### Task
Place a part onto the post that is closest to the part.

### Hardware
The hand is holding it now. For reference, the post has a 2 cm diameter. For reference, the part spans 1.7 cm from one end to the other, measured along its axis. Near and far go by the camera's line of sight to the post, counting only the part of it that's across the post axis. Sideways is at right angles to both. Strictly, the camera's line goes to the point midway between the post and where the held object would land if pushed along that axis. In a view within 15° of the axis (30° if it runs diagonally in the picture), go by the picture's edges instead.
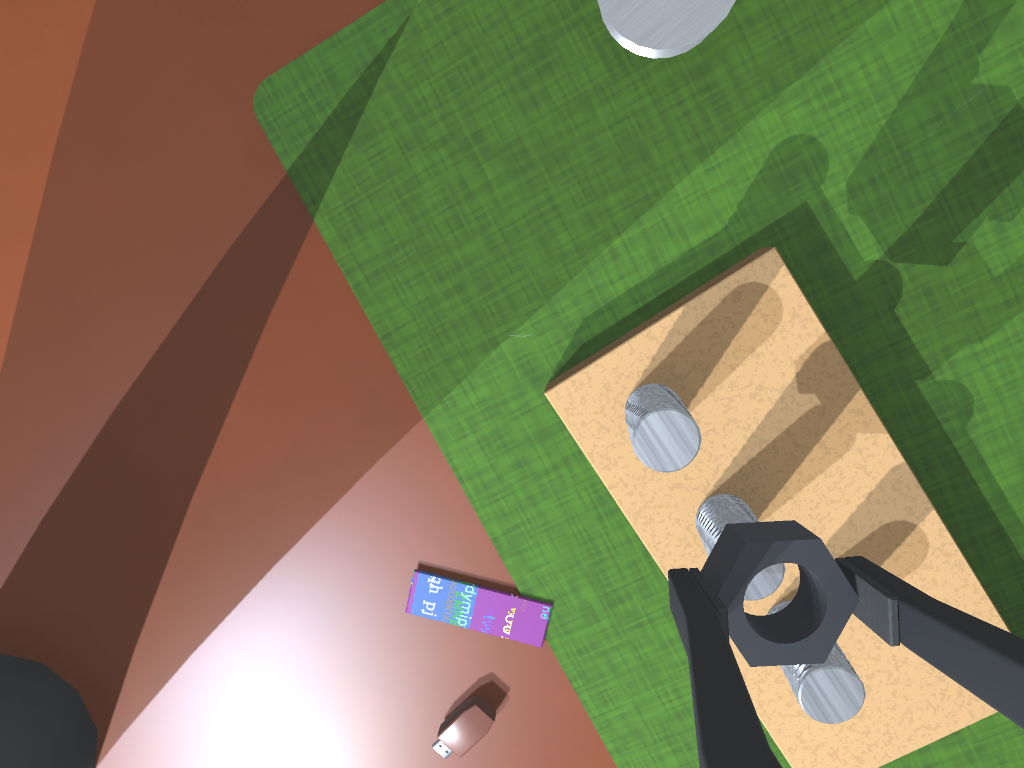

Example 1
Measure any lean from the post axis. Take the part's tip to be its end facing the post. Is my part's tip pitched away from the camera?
Yes.

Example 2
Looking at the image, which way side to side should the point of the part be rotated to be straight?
Right

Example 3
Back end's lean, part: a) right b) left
a

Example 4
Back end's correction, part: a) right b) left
b

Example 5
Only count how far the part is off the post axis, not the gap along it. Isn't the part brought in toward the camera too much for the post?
Yes

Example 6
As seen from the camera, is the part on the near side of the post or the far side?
near
